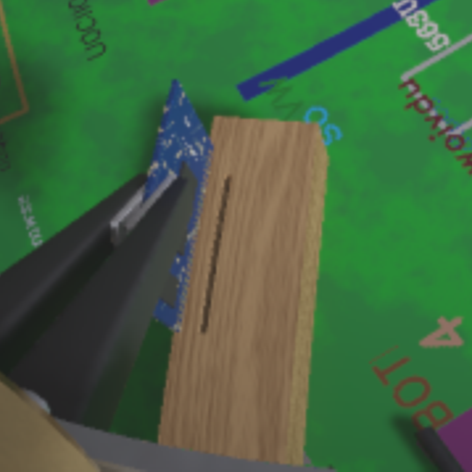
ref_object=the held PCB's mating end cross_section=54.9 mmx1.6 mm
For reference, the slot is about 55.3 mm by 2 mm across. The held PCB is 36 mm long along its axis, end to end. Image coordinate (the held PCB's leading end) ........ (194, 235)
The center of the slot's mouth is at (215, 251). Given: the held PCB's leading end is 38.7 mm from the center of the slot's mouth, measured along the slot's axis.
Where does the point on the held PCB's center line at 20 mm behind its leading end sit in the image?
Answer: (171, 208)

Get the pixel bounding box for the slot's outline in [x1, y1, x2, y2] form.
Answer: [199, 176, 230, 331]

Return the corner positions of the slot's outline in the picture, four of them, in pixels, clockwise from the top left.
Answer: (225, 176), (230, 176), (206, 331), (199, 330)

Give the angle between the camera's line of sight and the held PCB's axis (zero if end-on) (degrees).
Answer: 25

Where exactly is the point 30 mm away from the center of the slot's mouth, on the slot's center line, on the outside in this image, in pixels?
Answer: (187, 218)

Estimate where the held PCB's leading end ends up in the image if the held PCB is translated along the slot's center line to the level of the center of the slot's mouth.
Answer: (229, 275)

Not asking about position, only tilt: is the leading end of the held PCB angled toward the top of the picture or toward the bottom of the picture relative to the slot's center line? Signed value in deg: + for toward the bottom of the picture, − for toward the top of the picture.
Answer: 0

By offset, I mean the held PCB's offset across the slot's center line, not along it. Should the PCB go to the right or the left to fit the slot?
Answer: It should go to the left.

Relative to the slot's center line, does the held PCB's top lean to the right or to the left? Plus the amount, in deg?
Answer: 0°

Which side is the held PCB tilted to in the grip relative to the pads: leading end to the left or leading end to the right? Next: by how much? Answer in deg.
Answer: 0°

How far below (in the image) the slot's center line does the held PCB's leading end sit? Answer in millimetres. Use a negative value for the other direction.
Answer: +7.7

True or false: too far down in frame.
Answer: True
